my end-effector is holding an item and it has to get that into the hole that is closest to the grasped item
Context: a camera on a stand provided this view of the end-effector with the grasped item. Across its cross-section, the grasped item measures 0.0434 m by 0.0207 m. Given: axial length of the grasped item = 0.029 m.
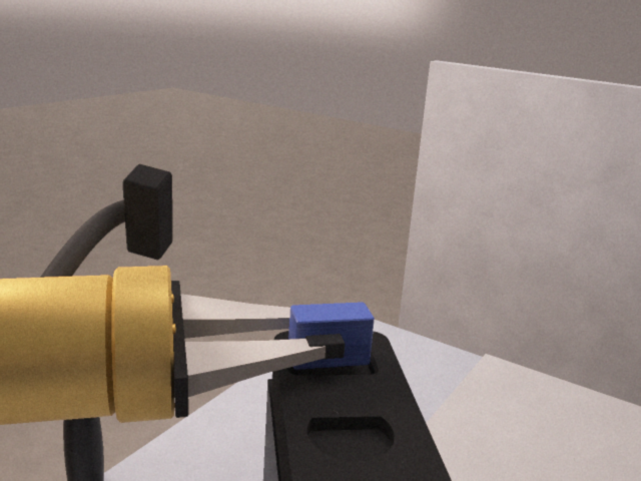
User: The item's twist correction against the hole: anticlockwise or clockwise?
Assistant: The twist correction is clockwise.
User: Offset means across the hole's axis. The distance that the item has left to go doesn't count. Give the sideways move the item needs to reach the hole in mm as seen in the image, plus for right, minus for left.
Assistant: +1.9 mm
